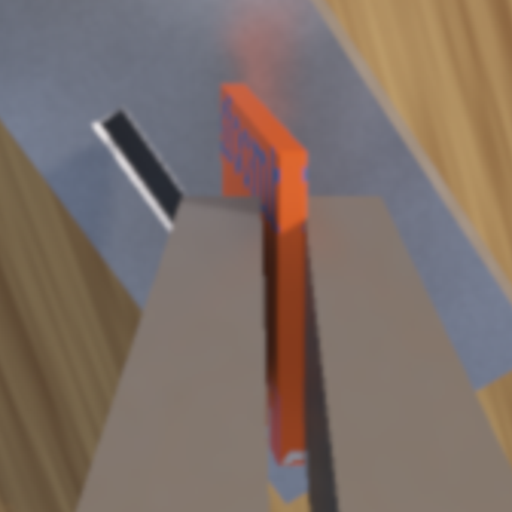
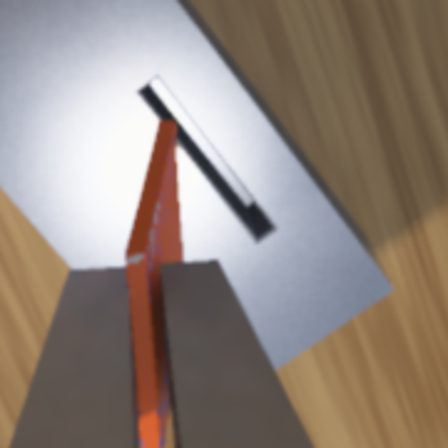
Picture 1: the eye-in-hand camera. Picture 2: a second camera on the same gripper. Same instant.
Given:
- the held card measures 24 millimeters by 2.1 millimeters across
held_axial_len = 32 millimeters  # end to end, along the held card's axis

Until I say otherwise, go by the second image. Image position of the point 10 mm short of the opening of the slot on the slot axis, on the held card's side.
(214, 189)

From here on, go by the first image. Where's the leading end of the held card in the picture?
(233, 212)

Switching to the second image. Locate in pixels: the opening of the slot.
(208, 162)

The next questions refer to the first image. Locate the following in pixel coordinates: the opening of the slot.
(183, 219)

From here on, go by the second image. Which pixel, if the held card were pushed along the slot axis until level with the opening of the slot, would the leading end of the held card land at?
(170, 190)

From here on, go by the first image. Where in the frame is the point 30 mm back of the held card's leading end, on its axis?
(287, 305)

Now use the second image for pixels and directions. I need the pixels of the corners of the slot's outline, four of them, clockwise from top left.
(138, 92), (157, 78), (274, 228), (257, 241)

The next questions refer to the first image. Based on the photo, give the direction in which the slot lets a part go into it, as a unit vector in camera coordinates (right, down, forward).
[0.00, -0.33, 0.94]

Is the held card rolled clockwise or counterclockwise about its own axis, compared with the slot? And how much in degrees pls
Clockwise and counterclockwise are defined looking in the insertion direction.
clockwise, 34°

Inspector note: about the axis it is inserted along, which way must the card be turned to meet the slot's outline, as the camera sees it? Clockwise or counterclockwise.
counterclockwise

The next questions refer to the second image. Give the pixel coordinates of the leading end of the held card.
(173, 213)

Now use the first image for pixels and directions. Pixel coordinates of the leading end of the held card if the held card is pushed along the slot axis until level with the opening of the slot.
(233, 186)

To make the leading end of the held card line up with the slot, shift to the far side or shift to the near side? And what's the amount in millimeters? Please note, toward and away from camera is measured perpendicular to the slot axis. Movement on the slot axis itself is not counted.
far side, 4 mm

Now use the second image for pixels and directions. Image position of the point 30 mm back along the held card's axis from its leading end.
(146, 349)

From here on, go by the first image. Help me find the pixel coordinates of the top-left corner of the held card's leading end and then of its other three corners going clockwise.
(220, 84), (243, 83), (245, 335), (223, 336)

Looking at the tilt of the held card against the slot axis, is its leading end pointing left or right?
left

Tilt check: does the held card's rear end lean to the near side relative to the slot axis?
yes

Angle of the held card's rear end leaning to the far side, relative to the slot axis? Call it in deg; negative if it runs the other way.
-6
